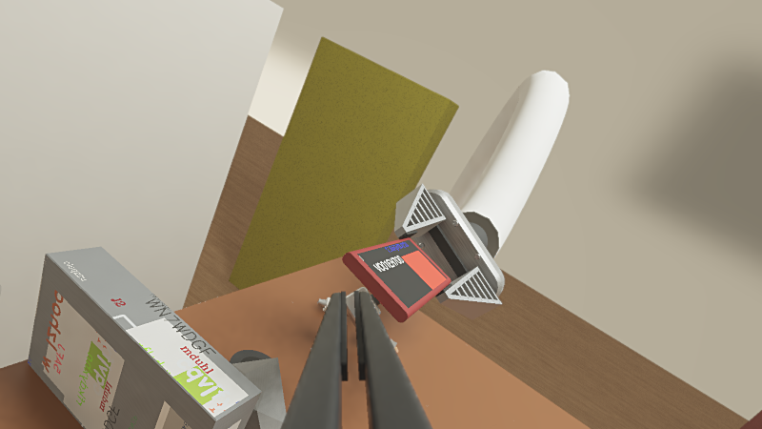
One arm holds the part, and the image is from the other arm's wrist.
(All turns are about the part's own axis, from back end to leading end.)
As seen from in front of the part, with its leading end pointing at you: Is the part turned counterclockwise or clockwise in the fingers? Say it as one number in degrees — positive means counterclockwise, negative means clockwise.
12

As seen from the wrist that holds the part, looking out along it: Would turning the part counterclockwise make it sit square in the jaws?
Yes

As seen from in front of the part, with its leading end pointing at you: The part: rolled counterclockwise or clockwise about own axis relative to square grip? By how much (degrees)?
Counterclockwise, 12 deg

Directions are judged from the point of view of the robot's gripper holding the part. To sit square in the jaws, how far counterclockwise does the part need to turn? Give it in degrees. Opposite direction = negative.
12

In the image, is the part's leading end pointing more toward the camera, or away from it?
Toward
